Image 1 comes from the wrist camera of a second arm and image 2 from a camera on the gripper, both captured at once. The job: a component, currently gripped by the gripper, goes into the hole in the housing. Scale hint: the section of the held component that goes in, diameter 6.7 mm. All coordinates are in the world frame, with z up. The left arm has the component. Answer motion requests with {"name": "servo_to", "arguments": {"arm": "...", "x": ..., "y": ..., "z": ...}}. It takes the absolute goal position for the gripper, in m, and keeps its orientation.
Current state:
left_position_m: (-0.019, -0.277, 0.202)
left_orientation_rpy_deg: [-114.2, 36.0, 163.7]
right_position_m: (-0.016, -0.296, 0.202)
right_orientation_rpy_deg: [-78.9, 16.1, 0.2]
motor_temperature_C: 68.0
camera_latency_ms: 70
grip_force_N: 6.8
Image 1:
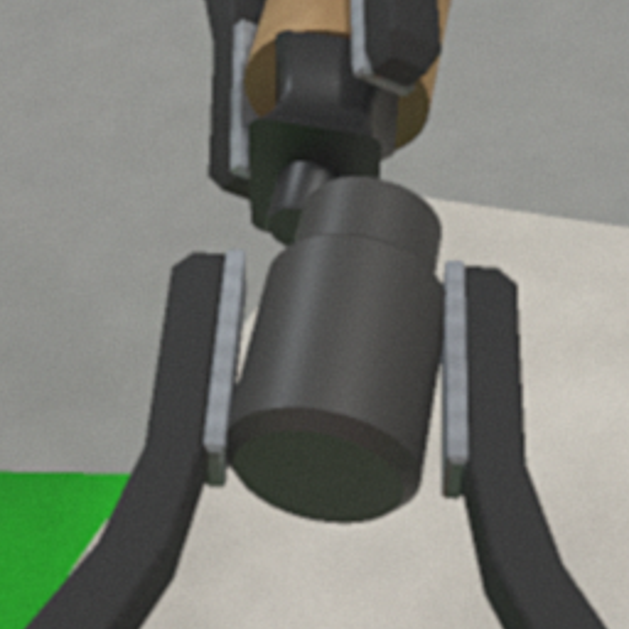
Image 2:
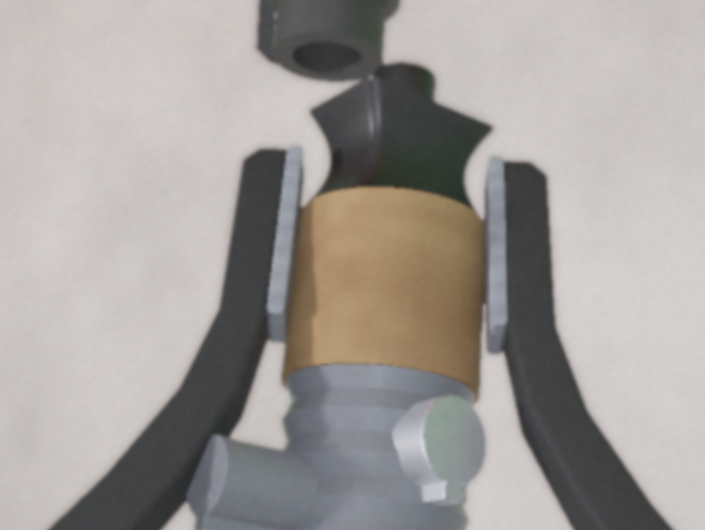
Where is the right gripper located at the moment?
(-0.016, -0.296, 0.202)
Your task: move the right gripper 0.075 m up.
{"name": "servo_to", "arguments": {"arm": "right", "x": -0.016, "y": -0.296, "z": 0.277}}
